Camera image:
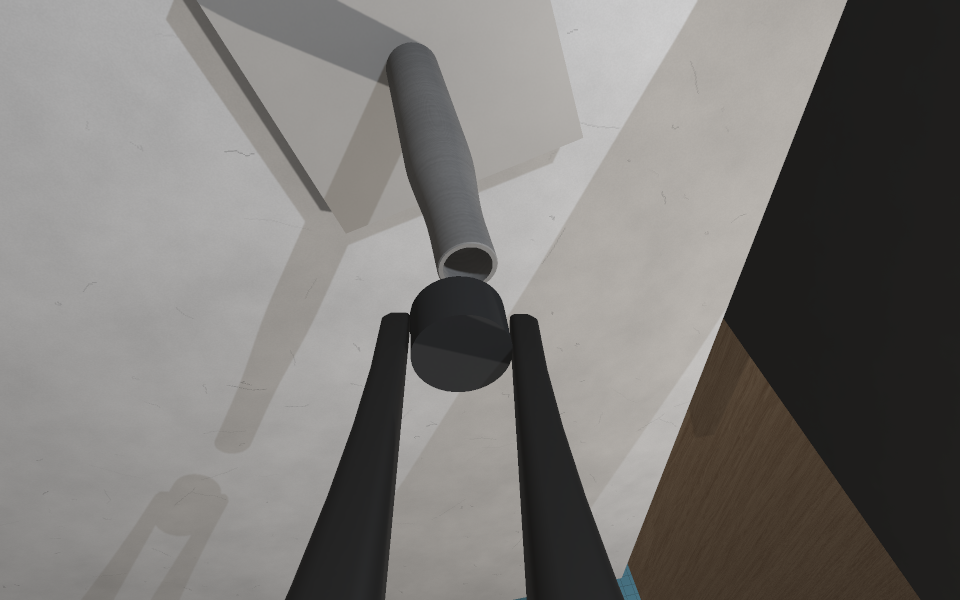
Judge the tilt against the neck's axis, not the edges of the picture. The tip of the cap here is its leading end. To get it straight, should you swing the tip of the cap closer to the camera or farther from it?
closer
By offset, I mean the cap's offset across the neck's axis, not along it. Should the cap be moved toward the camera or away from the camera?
away from the camera
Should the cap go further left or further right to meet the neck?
right
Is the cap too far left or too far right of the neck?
left
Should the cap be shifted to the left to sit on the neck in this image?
No
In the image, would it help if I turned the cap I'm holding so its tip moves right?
No
